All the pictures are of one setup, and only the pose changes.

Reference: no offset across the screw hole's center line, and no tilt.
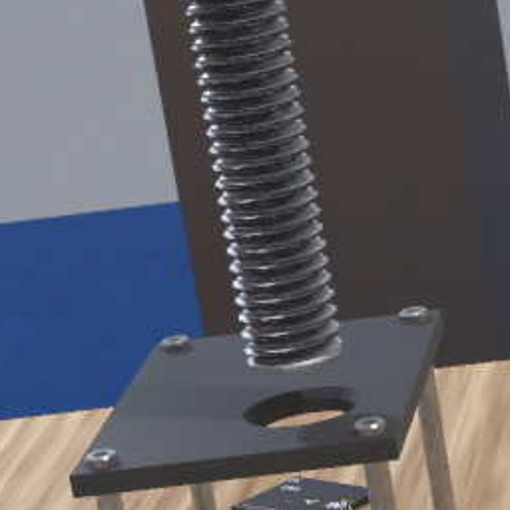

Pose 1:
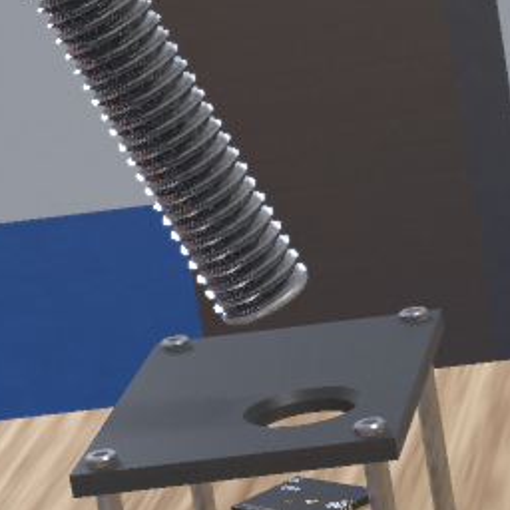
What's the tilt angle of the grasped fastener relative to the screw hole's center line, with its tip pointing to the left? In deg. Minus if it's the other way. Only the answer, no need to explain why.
-19
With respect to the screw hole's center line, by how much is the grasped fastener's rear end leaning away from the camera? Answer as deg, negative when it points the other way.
-5
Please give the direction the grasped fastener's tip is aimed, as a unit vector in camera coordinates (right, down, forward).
[0.44, 0.83, 0.34]

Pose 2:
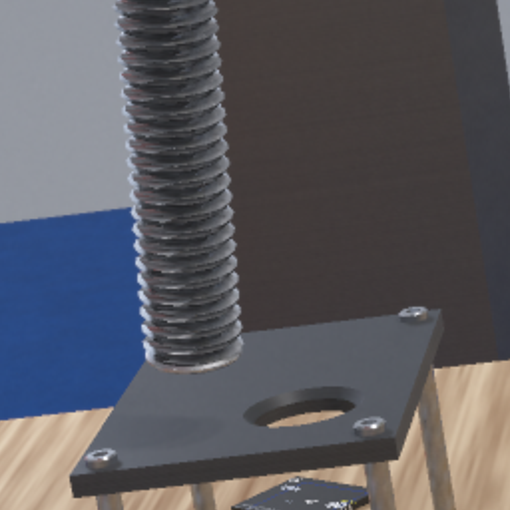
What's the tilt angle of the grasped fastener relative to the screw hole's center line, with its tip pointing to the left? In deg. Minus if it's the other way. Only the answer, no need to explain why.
5
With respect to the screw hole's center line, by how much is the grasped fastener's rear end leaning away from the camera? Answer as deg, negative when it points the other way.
-8
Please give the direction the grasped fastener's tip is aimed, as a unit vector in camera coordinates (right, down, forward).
[0.02, 0.93, 0.36]
